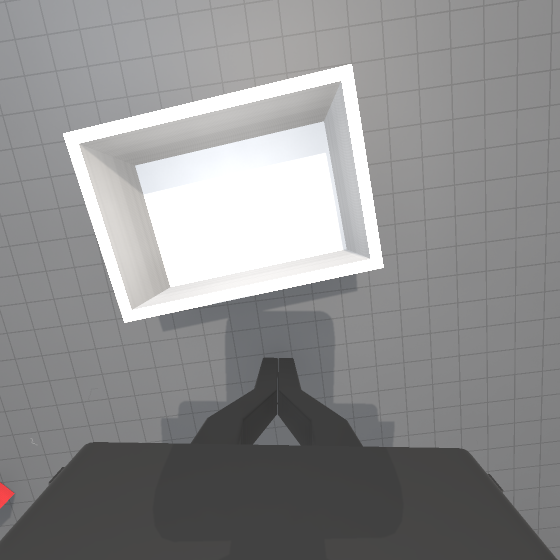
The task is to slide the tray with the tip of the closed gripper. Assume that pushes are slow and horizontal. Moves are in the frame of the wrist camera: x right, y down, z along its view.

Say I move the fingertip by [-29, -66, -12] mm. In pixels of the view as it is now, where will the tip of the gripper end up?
[213, 232]

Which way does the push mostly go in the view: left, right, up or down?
up

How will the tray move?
It slides, and turns clockwise by about 20° (seen from above).
